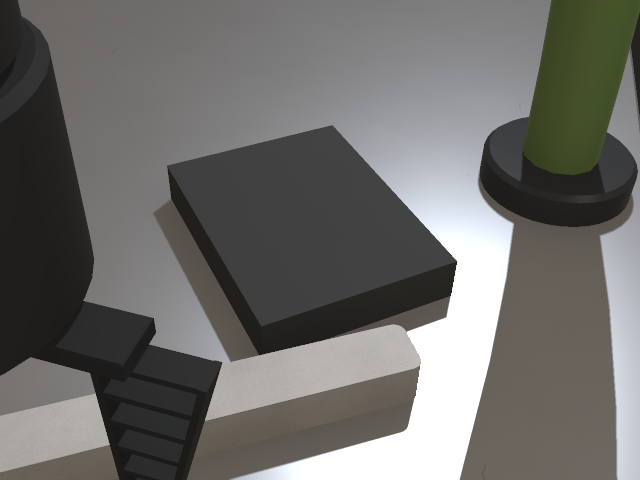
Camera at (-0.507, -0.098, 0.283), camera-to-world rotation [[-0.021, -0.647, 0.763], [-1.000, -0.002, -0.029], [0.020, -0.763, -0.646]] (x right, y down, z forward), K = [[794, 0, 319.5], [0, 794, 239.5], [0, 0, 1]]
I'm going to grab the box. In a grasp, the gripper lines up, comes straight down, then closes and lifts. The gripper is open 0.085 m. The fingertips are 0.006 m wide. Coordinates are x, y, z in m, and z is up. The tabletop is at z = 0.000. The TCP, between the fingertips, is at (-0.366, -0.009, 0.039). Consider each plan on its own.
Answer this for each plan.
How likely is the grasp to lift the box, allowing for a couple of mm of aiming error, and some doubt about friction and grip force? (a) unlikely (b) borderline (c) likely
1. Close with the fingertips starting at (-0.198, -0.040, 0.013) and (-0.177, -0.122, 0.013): a
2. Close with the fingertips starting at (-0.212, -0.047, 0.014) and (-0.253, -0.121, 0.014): a
